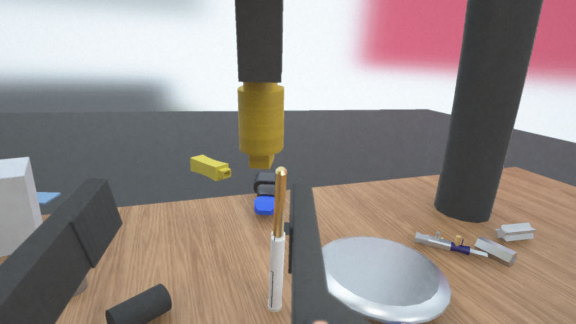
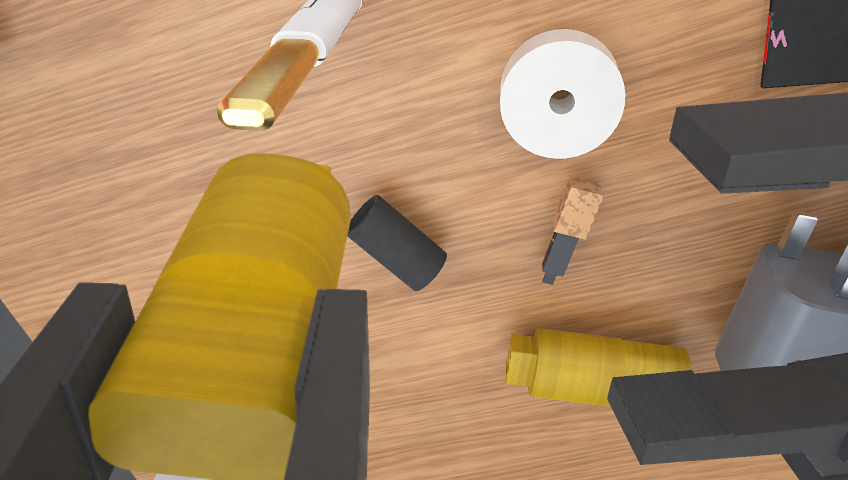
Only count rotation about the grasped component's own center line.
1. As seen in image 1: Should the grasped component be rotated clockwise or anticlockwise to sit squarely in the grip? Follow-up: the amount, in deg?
anticlockwise, 7°
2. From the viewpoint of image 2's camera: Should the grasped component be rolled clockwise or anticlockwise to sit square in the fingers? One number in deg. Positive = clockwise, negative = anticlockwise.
-7
